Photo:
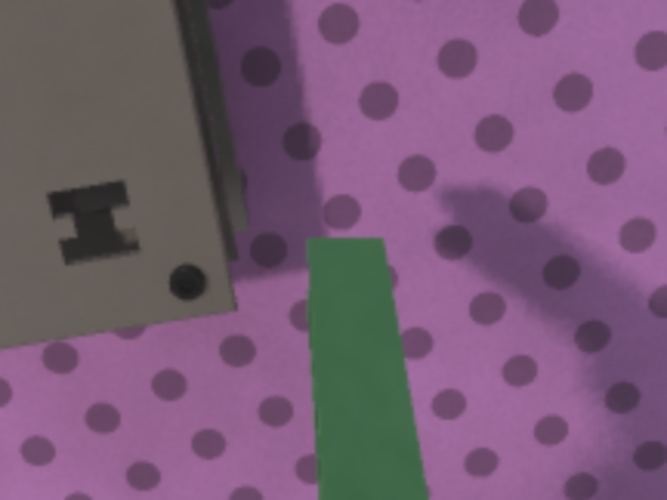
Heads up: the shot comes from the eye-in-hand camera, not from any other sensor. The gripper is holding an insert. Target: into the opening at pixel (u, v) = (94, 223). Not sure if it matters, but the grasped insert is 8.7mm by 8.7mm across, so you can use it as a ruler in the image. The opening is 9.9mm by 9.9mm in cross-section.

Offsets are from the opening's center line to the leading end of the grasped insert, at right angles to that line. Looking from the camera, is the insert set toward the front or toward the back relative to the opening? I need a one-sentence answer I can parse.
It is set toward the front.
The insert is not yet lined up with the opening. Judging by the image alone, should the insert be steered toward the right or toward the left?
Toward the left
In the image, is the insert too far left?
No
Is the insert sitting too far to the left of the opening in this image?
No
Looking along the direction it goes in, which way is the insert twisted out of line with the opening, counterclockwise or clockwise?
It's twisted 10° clockwise out of line.
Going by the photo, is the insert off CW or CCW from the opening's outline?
It's off 10° CW.
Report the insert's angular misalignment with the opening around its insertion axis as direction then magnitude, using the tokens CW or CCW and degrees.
CW 10
